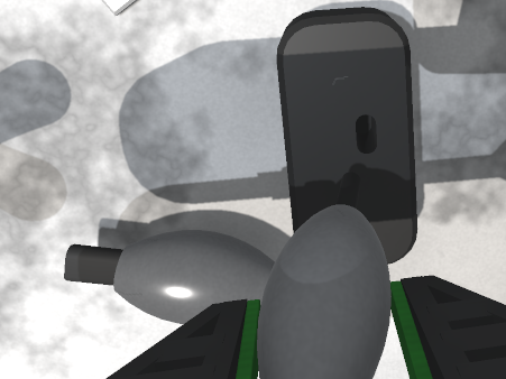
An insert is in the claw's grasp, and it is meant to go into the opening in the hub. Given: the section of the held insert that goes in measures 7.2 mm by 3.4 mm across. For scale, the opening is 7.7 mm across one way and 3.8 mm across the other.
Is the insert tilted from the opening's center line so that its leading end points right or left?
Right

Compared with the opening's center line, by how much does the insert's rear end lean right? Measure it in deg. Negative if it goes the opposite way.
-12

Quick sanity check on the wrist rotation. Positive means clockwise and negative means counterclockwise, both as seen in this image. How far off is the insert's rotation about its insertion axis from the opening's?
10°

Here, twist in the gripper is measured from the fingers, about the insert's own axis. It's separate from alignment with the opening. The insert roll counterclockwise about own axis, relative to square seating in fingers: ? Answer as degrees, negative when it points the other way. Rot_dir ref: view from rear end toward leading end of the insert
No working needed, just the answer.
-9

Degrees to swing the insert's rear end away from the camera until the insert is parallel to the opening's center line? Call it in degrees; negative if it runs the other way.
-7

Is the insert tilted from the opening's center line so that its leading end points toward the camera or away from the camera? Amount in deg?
Toward, 7°

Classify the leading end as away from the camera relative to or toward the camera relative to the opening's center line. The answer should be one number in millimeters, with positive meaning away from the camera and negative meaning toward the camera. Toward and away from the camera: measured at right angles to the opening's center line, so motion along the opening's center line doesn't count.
8

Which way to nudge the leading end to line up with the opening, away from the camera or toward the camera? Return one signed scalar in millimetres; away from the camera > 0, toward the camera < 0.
-8

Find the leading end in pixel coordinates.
[350, 188]

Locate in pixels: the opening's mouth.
[366, 134]

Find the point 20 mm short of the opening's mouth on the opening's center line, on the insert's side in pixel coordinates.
[379, 185]

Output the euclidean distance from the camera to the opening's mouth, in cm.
9.2 cm

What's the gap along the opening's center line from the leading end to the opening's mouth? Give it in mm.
4 mm

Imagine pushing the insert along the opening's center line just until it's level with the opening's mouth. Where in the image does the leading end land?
[348, 177]
